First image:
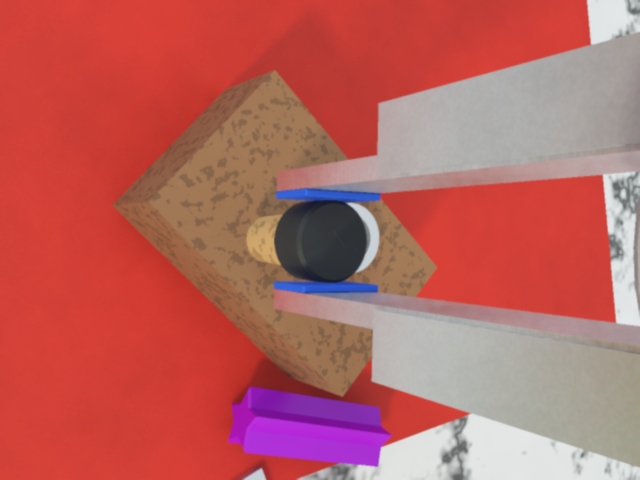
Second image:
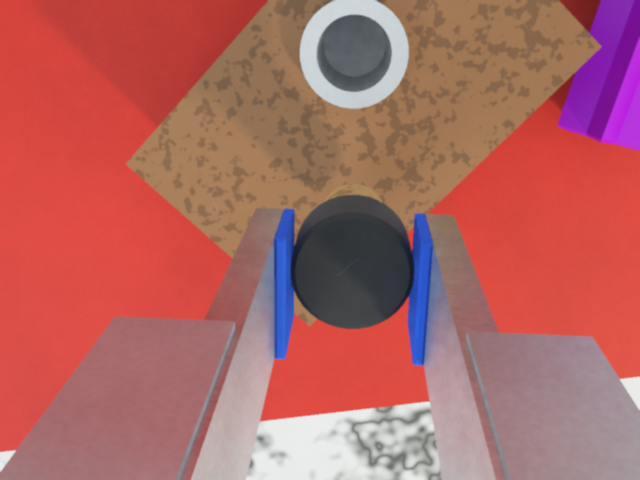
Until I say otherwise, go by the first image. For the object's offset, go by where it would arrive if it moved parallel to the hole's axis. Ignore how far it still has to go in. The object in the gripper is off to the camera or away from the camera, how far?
To the camera, 36.6 mm.
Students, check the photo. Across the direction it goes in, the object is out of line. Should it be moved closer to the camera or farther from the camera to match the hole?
Farther
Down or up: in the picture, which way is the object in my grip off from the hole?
down
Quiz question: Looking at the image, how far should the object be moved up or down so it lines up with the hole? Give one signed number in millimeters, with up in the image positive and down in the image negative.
+1.2 mm
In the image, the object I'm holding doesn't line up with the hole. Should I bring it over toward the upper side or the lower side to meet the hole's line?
upper
